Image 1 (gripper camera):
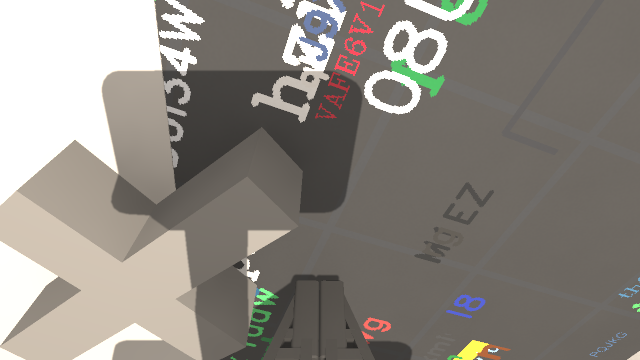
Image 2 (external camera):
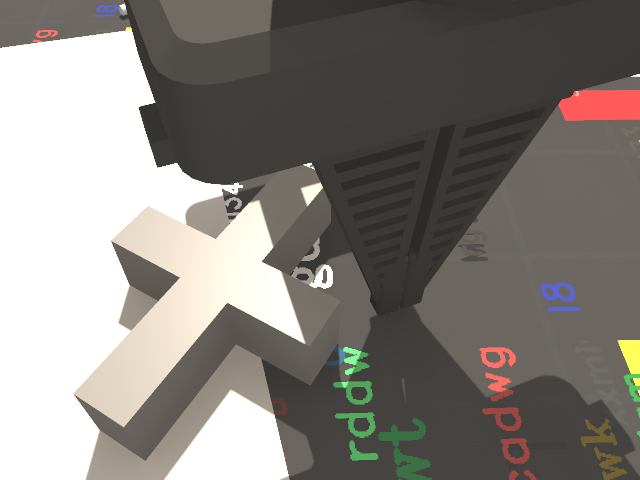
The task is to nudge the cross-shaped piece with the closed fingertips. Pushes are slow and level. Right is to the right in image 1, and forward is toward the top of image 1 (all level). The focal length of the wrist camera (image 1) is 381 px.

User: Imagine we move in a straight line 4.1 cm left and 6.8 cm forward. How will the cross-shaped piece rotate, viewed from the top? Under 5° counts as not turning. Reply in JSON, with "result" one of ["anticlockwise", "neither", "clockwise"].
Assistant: {"result": "anticlockwise"}
